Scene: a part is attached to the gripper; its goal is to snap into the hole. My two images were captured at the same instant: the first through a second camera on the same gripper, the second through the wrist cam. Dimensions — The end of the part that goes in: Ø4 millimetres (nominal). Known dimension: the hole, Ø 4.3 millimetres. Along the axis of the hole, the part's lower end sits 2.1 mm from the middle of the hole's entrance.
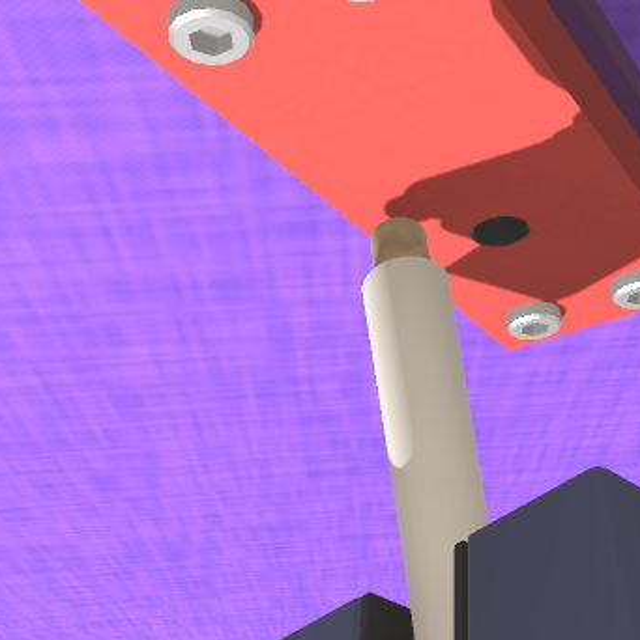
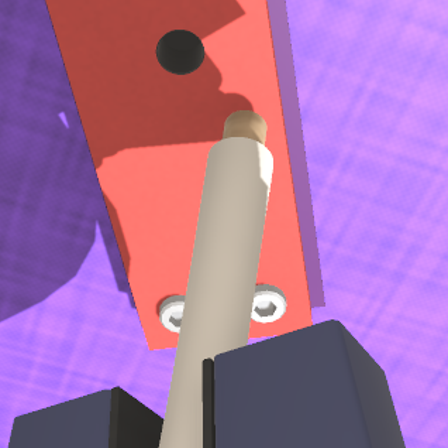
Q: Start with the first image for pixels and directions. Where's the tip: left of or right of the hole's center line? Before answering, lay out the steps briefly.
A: Tip at (397, 236), hole at (500, 232)
Gap along the axis ≈ 2.1 mm
Pushed straight in, it lands at (395, 210)
Its miss has a component of 101.9 px left
Scale that way ≈ 13.56 px/mm
Offset = 101.9 / 13.56 = 7.5 mm
So: left
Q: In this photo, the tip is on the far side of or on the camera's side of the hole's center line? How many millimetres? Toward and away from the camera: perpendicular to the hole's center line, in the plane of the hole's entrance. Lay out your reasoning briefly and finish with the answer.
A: The first image: tip at (397, 236), hole at (500, 232)
The second image: tip at (245, 125), hole at (180, 52)
Let g be the gap along the axis, d the offset away from the first image's camera, and s the offset to the right in the first image
s ≈ -7.5 mm
In the first image it looks -0.6 mm out along the axis: 0.87 g + 0.49 d + 0.02 s = -0.6
In the second image it looks 6.1 mm out along the axis: 0.44 g - 0.89 d - 0.13 s = 6.1
Solving: g = 2.1 mm, d = -4.7 mm
So: camera's side, 4.7 mm
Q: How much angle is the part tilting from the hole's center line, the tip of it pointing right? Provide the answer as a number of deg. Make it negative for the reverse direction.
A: -3
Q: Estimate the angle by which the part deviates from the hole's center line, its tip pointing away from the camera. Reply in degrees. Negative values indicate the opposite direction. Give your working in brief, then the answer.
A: If it were straight, the part would be seen about 60° from end-on
It's seen about 46° from end-on
Its rear end leans 60 - 46 = 14° towards the camera, so its tip points away from the camera
So: +14
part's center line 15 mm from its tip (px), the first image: (424, 403)
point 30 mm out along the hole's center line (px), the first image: (549, 620)
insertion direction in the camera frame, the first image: [-0.10, -0.93, 0.35]
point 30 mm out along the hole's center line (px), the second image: (163, 251)
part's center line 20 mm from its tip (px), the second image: (220, 292)
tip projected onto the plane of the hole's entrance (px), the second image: (245, 114)
